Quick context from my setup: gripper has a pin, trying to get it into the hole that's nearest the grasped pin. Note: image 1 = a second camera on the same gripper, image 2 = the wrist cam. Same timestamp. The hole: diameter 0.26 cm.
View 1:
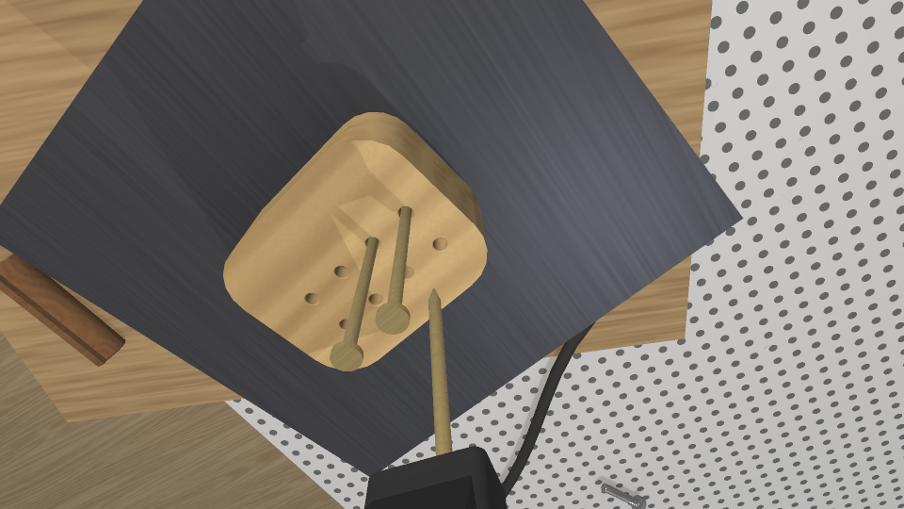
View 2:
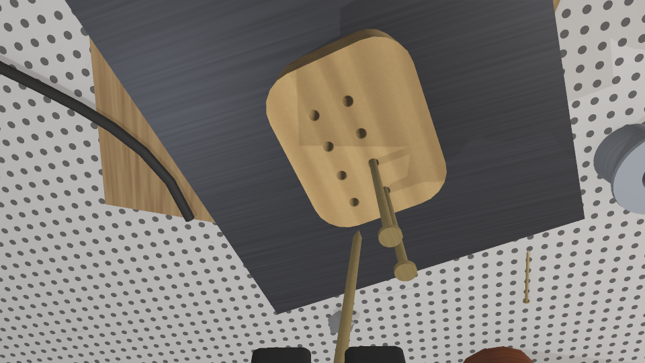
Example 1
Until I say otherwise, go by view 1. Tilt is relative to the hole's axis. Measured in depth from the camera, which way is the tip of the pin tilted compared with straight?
Toward the camera
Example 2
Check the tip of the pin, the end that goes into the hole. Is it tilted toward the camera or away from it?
Toward the camera
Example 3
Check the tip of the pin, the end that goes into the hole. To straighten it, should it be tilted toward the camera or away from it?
Away from it
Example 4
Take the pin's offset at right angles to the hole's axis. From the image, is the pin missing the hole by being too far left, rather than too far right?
Yes
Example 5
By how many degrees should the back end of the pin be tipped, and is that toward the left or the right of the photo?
2.7°, toward the left.
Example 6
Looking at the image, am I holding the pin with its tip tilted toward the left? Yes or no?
Yes
